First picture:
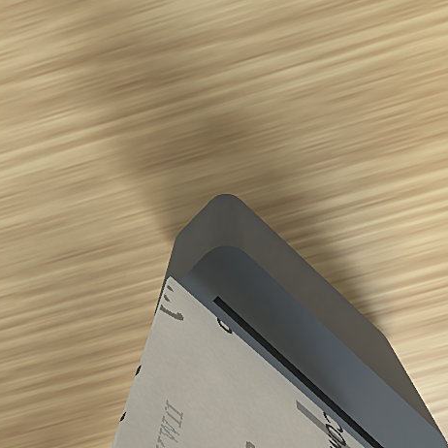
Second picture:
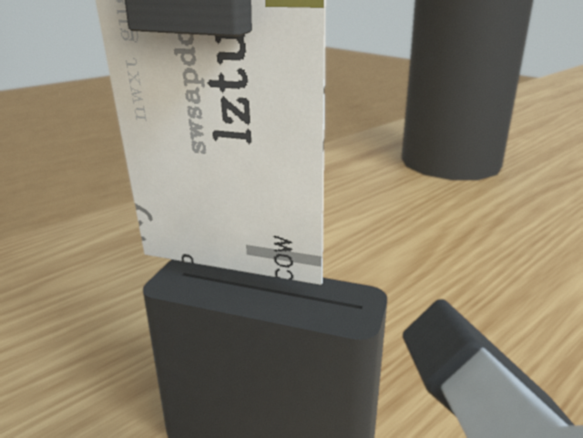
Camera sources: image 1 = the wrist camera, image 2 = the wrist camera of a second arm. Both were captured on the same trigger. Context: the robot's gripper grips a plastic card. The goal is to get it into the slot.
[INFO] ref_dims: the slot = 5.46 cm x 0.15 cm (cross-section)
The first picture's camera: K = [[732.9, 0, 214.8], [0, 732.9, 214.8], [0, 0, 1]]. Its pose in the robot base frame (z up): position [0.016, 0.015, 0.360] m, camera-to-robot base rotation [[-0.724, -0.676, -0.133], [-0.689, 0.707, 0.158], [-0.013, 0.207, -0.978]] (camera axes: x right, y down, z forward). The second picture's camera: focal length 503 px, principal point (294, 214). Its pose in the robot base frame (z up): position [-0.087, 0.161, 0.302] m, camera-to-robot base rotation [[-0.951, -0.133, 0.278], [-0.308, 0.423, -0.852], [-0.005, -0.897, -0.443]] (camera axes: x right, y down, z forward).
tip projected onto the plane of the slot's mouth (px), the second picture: (230, 285)
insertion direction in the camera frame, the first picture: [0.01, -0.21, 0.98]
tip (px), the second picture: (229, 268)
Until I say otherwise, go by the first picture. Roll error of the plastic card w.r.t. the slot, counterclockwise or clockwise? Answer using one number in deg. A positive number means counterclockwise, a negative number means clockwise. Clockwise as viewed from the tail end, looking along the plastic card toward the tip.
0.8
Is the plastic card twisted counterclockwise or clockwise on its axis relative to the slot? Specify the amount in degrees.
counterclockwise, 0.8°
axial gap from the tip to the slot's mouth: 5.9 mm
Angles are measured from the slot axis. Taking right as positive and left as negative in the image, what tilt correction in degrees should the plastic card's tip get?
-2.3°
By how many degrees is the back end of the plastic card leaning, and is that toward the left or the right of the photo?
2.3°, toward the left.
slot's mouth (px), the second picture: (267, 289)
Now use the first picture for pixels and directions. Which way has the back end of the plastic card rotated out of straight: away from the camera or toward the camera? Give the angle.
Away from the camera, 1.8°
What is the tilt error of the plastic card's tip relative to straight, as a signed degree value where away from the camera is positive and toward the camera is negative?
-1.8°
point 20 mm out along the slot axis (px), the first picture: (324, 434)
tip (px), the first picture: (271, 367)
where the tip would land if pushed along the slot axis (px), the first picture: (269, 355)
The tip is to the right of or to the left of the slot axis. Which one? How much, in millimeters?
left, 7.1 mm
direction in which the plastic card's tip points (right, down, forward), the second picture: [0.02, 0.87, 0.49]
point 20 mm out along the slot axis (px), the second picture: (265, 227)
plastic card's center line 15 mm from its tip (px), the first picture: (273, 405)
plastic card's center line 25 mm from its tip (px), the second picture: (221, 188)
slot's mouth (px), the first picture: (311, 386)
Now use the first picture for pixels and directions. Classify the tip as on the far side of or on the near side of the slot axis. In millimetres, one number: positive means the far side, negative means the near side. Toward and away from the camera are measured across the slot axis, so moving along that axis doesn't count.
-8.3
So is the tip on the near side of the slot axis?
yes
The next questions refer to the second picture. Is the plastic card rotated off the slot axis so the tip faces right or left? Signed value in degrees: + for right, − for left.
1.1
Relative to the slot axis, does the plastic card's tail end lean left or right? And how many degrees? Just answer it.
left, 1.1°
